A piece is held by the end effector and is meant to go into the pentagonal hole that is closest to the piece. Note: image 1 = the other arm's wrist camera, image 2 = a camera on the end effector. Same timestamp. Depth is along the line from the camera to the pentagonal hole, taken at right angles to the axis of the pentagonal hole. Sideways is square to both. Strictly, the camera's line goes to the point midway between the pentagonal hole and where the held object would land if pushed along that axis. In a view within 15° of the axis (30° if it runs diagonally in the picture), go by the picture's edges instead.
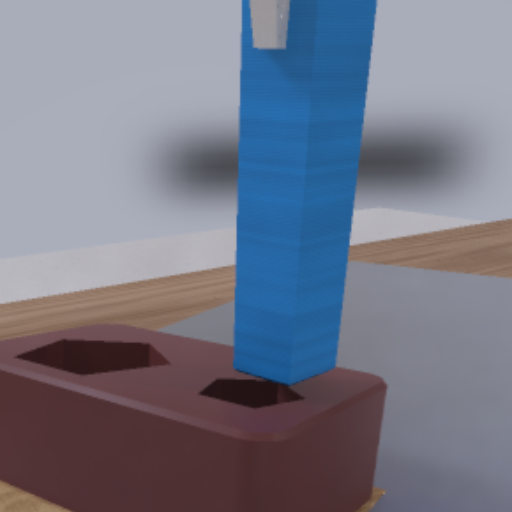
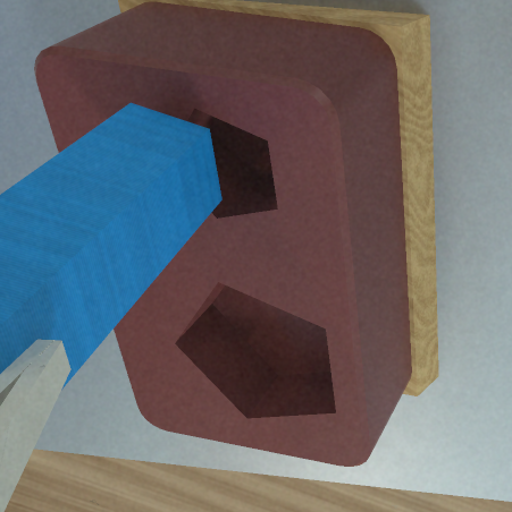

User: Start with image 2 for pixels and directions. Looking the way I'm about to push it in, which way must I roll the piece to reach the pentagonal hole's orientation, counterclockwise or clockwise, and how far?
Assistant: Clockwise, 2°.
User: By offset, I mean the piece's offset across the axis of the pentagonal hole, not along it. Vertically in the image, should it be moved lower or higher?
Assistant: Lower
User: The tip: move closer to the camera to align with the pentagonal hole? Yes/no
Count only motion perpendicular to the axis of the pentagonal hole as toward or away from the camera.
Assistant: yes
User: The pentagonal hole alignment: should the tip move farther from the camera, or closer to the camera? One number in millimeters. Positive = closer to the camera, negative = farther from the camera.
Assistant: 5.1
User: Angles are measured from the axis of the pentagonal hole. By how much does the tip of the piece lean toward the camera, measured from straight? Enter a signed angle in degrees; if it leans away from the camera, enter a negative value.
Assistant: -11°
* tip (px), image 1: x=282, y=365
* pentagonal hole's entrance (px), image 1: x=250, y=391
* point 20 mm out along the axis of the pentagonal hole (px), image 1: x=256, y=306
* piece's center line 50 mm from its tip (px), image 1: x=297, y=141
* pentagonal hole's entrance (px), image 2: x=224, y=168
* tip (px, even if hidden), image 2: x=166, y=160
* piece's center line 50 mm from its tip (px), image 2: x=30, y=286
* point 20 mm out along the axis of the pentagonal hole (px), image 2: x=169, y=215
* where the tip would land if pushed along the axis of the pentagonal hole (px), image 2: x=181, y=149
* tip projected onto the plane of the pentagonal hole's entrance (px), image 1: x=280, y=386
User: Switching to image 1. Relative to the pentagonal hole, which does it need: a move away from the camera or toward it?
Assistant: toward
